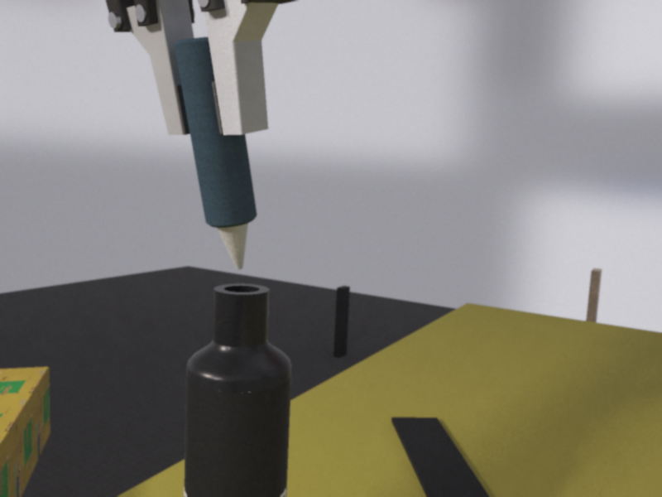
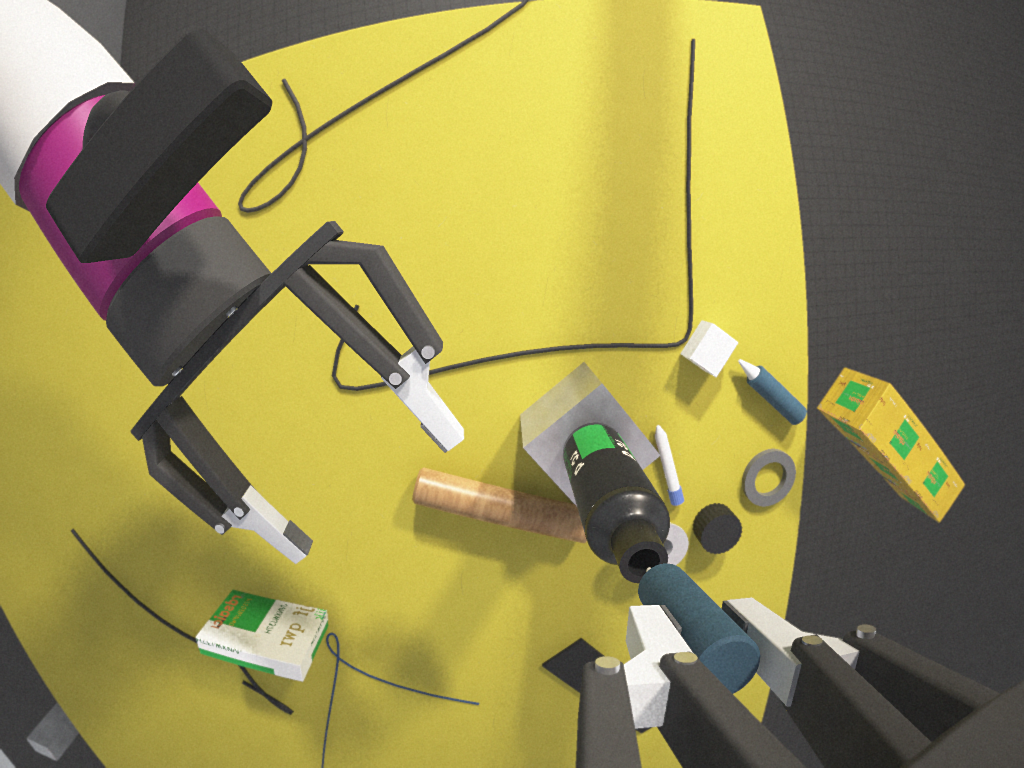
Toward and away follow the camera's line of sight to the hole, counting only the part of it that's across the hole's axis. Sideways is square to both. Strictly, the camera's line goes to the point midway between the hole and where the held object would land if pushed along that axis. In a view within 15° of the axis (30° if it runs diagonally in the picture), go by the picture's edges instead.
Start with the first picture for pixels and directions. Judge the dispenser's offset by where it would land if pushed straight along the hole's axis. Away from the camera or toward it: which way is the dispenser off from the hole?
toward
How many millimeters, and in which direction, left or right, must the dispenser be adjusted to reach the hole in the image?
0.9 mm, right
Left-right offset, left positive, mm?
0.9 mm
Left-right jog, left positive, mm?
-0.9 mm
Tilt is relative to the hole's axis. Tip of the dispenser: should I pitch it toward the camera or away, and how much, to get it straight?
Toward, 10°
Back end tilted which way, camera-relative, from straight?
Toward the camera.
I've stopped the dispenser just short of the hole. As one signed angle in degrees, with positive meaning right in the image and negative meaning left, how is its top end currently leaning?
-10°
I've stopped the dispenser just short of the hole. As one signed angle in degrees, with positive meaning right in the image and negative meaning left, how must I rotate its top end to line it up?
10°
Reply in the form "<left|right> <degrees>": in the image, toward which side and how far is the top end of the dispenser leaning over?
left 10
